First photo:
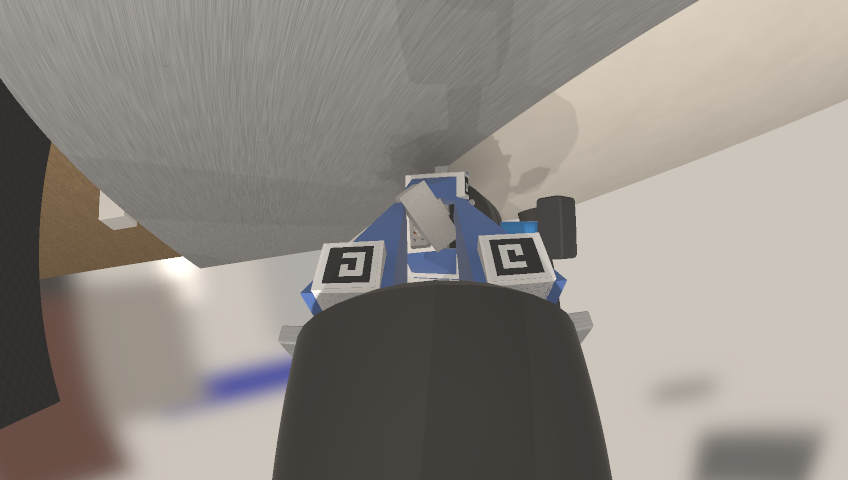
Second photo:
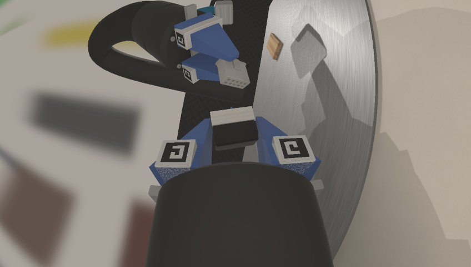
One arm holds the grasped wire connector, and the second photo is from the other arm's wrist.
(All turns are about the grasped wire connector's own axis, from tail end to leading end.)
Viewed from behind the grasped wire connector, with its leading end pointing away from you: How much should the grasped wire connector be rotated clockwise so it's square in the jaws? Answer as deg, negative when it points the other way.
32
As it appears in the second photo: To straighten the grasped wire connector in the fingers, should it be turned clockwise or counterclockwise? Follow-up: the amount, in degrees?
32° counterclockwise
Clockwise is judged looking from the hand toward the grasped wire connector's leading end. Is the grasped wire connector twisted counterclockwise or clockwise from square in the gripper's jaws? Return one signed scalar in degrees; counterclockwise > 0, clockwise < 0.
32
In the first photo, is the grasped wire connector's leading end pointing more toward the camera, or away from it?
Away
